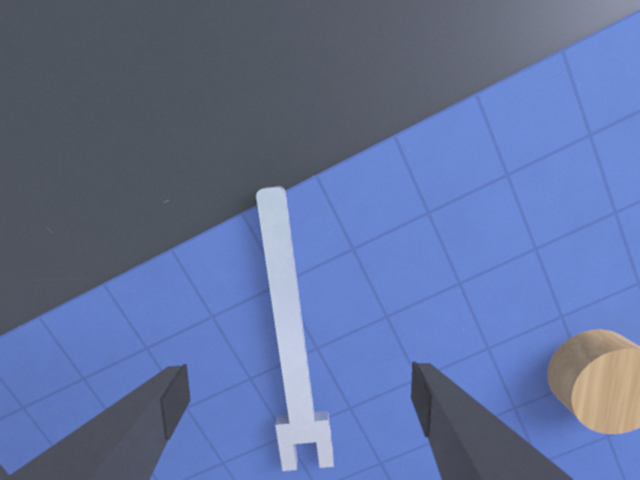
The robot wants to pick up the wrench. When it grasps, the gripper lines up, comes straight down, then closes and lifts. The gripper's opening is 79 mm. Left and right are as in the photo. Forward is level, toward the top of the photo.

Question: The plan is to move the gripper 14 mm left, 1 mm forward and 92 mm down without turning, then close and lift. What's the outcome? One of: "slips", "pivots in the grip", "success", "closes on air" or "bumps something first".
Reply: closes on air
